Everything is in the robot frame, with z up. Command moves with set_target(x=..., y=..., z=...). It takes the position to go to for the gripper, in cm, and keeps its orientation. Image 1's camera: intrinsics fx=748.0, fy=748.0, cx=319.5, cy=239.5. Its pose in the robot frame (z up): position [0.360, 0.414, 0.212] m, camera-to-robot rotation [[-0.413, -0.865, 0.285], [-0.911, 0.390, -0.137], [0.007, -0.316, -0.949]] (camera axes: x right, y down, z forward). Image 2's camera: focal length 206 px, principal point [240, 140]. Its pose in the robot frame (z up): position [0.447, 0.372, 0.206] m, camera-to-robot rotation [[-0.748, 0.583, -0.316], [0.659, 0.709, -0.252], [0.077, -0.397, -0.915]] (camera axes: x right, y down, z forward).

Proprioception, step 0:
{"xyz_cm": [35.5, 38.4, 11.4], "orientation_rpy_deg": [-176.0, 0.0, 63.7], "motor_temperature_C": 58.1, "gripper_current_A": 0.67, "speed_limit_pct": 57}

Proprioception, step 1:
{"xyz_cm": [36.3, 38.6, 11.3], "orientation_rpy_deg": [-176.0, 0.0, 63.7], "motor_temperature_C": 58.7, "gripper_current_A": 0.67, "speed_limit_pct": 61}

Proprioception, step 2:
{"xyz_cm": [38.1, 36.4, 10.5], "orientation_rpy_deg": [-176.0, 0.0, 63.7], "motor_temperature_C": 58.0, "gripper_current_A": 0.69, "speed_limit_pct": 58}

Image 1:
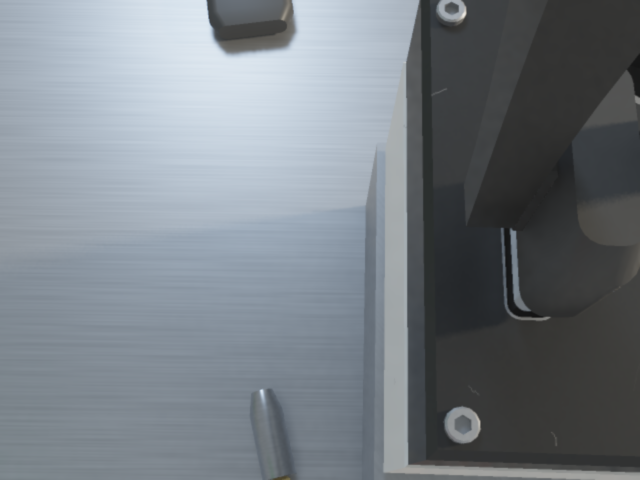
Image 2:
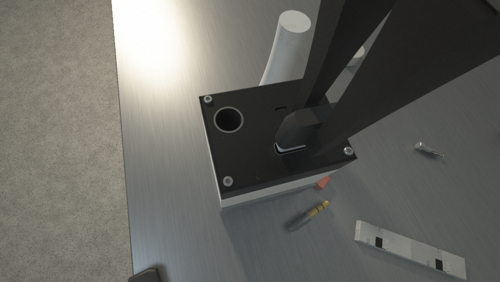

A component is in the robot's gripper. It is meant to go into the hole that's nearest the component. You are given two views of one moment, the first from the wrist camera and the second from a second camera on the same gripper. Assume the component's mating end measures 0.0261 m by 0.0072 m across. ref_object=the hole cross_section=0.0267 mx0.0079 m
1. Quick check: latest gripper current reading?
0.69 A
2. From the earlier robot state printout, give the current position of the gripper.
[38.1, 36.4, 10.5]
